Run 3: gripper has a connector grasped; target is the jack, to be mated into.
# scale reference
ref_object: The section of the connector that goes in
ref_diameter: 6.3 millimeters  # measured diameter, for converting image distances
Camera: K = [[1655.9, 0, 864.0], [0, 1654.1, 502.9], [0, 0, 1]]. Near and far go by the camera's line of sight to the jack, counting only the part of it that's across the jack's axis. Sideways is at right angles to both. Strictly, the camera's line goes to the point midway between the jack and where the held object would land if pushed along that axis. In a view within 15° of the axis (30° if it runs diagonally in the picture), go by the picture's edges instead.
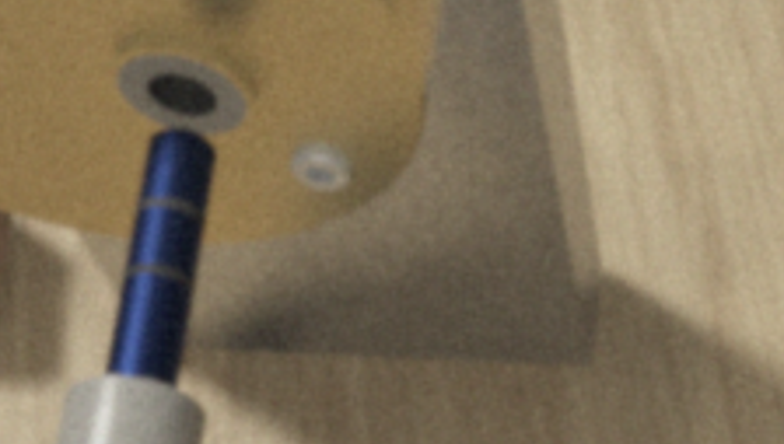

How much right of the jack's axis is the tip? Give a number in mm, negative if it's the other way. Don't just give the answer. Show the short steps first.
Tip at (184, 141), jack at (182, 95)
Gap along the axis ≈ 6.0 mm
Pushed straight in, it lands at (196, 92)
Its miss has a component of 12.9 px right
Scale that way ≈ 11.0 px/mm
Offset = 12.9 / 11.0 = 1.2 mm
Answer: 1.2

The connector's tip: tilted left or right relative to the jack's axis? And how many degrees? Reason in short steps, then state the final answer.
Tip at (184, 141)
30 mm back along its center line: (136, 408)
If it were straight, that would be at (118, 408)
The difference has a component of 17.3 px right
At about 12.09 px/mm, that's 17.3 / 12.09 = 1.4 mm
Its rear end leans asin(1.4 / 30) = 3° that way, so its tip points left
Answer: left, 3 degrees

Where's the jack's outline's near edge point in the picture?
(187, 75)

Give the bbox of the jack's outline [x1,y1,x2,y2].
[147, 73, 217, 116]

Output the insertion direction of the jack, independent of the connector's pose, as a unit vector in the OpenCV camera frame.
[0.02, -0.90, 0.43]

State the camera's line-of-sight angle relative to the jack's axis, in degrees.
54 degrees

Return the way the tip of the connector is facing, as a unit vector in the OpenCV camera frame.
[-0.03, -0.90, 0.43]
